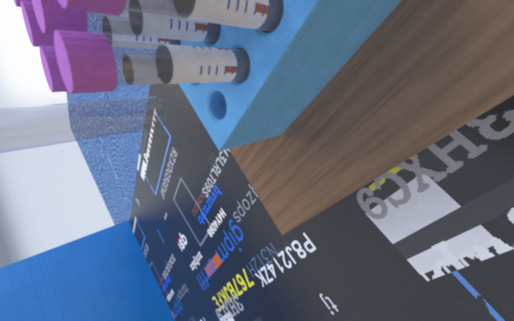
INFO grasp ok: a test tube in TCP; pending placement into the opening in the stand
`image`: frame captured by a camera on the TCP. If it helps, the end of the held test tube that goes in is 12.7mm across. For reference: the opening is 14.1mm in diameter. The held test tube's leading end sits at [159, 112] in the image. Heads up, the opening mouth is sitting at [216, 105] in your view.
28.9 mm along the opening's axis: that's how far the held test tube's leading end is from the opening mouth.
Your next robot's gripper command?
It's lined up and straight, so push it straight in.
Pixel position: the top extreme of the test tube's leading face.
[157, 98]
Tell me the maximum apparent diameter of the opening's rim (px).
29
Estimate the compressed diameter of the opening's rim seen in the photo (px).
17
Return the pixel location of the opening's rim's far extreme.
[208, 106]
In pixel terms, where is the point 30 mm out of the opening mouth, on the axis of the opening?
[157, 112]
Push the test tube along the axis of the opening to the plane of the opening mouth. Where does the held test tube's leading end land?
[216, 105]
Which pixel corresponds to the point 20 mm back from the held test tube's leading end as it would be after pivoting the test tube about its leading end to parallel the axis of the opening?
[107, 118]
